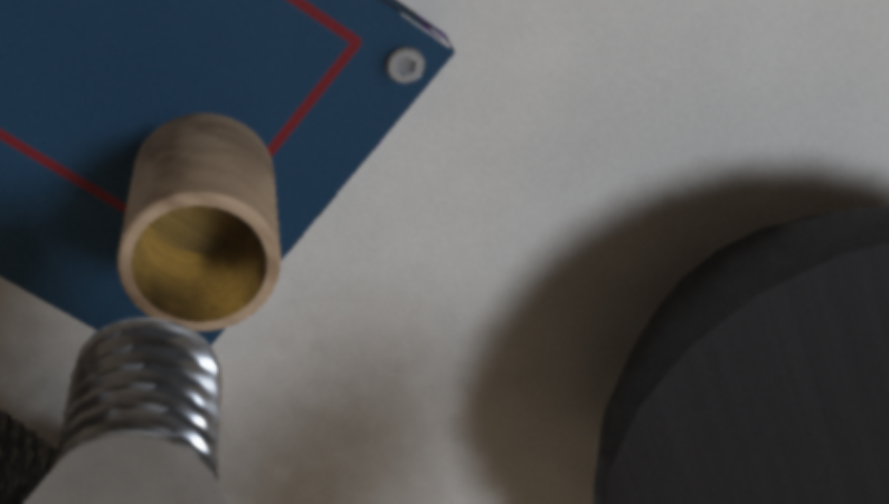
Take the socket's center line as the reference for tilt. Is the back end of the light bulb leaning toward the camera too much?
No
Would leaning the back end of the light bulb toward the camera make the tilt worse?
No
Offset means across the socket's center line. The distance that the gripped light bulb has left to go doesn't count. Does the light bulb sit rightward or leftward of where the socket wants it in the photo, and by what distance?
Leftward, 5.1 mm
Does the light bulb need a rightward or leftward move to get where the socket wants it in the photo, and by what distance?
Rightward, 5.1 mm
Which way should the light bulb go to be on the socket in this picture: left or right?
right
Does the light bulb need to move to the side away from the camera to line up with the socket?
No
